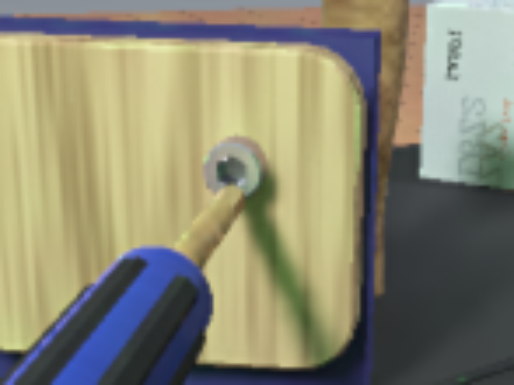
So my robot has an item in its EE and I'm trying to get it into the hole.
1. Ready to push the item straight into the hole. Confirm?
No. Shift the item 0.5 mm left and 3.7 mm up in the image. Then slide it straight in.
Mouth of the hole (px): (231, 173)
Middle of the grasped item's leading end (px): (232, 198)
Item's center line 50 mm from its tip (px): (161, 294)
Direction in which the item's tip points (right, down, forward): [0.11, -0.39, 0.91]
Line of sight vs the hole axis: 17°
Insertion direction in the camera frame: [0.12, -0.38, 0.92]
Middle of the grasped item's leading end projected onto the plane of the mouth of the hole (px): (235, 194)
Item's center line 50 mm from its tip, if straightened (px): (157, 288)
